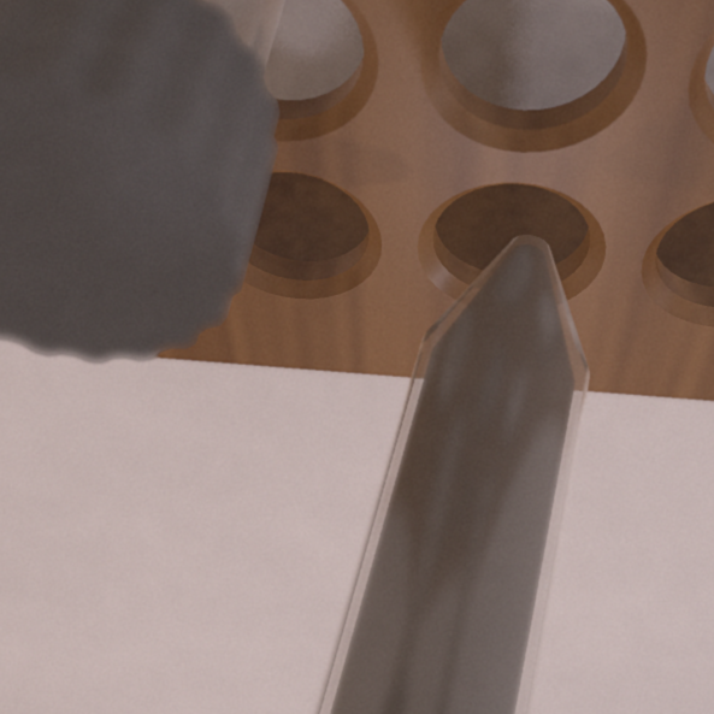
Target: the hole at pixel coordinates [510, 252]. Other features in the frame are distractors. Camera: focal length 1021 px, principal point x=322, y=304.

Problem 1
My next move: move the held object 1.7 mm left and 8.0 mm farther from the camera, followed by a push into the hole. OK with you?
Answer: No. Tilt the held object's back end 9 degrees right and 6 degrees closer to the camera, pivoting on its tip. Then make that move, and push it straight in.
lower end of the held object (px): x=530, y=247
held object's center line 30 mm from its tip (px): x=448, y=601
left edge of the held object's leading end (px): x=510, y=244
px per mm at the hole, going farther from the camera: 7.7
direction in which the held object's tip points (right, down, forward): [0.29, -0.79, 0.54]
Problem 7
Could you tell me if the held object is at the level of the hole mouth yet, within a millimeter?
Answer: no
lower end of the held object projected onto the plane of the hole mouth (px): x=530, y=186
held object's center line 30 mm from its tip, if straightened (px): x=526, y=594
